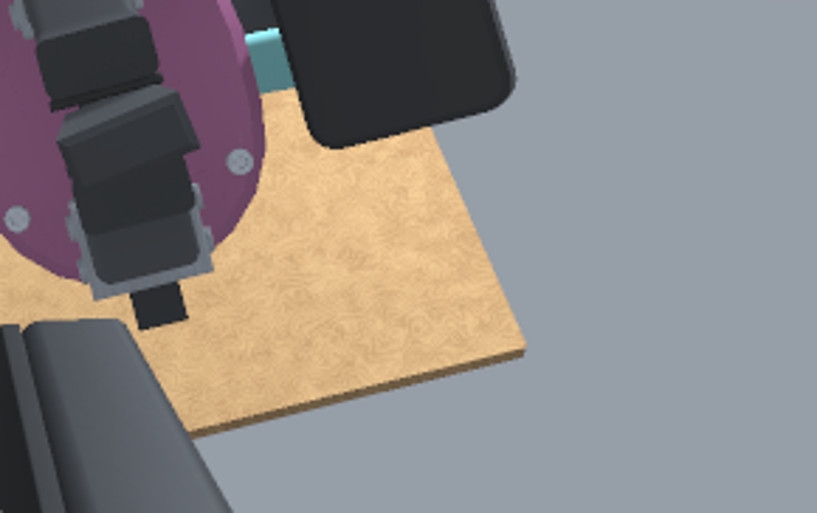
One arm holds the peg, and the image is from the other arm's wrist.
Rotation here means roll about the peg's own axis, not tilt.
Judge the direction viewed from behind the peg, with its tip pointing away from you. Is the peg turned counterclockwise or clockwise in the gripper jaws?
clockwise
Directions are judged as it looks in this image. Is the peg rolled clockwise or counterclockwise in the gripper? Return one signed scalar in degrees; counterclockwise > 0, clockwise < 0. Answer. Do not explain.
7.9
